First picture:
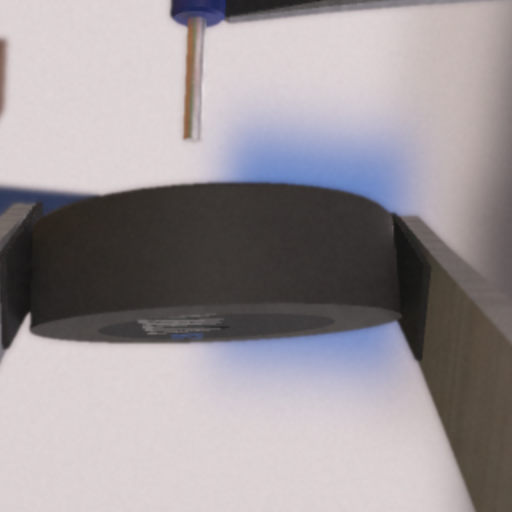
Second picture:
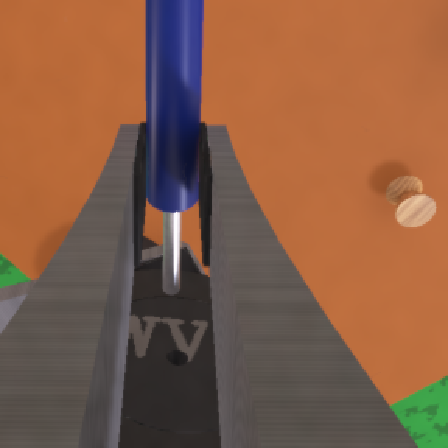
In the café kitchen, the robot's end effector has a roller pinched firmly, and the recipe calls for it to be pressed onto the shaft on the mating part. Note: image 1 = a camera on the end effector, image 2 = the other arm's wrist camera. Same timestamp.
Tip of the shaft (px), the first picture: x=192, y=140
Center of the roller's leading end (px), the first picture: x=213, y=227
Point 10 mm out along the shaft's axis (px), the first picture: x=190, y=201
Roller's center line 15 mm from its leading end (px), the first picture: x=216, y=321
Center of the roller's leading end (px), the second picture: x=177, y=357
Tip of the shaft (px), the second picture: x=171, y=288
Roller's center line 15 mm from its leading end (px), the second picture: x=168, y=415
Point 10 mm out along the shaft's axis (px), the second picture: x=171, y=328
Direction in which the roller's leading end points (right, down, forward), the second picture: [0.12, -0.91, -0.39]
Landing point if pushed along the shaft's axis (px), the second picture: x=178, y=302
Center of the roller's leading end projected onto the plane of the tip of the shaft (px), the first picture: x=215, y=143

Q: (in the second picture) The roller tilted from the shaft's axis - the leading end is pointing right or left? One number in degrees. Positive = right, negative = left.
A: 6

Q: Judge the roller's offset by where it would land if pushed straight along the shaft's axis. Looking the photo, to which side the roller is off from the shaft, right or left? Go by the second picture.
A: Right

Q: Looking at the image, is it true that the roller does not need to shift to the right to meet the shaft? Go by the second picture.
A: Yes

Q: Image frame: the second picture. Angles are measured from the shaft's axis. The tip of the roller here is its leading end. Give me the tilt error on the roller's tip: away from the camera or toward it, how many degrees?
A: Away from the camera, 4°

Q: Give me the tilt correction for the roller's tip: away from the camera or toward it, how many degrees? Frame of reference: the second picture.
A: Toward the camera, 4°

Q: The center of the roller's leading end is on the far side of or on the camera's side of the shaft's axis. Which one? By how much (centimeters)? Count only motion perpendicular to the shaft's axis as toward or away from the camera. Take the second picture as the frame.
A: Camera's side, 0.4 cm

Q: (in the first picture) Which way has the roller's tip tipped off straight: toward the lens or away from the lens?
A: Away from the lens, by 6°.

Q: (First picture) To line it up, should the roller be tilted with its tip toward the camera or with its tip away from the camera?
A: Tilt it 6° with its tip toward the camera.

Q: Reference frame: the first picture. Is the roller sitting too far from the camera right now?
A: Yes

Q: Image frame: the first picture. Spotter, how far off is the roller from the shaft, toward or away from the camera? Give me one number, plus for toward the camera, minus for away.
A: -1 mm
